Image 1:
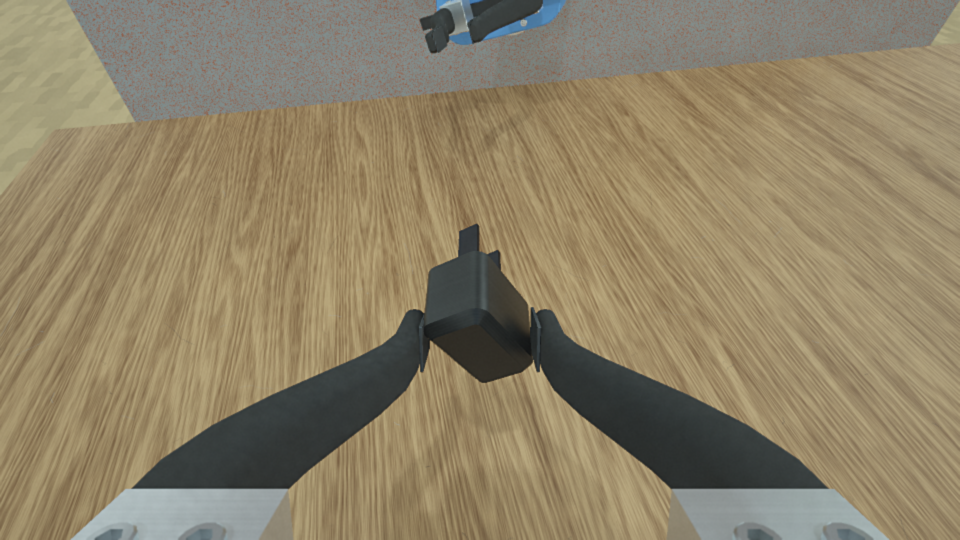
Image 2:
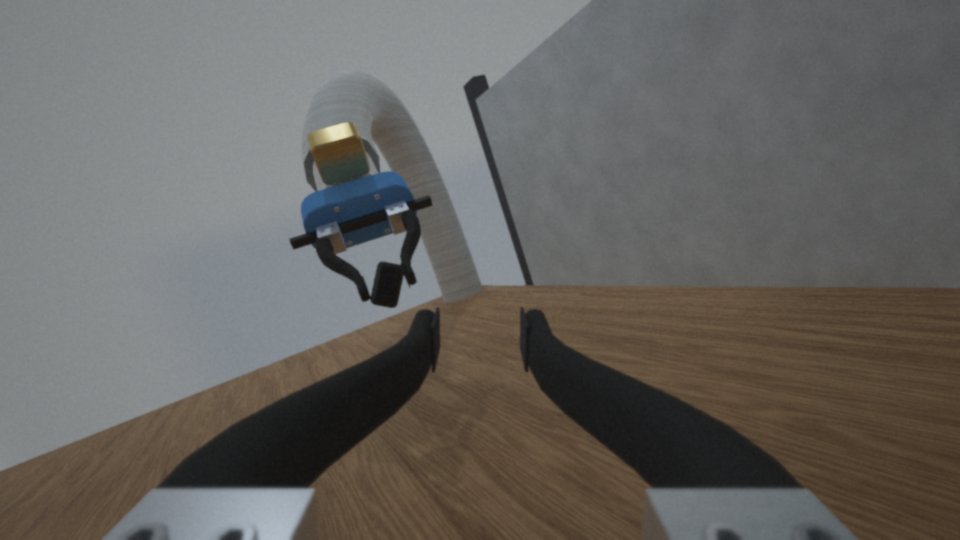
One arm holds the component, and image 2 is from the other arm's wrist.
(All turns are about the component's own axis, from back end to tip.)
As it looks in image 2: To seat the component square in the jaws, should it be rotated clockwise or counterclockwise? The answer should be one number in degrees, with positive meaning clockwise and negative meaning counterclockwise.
-31

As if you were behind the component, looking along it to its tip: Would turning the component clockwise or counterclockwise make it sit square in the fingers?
clockwise
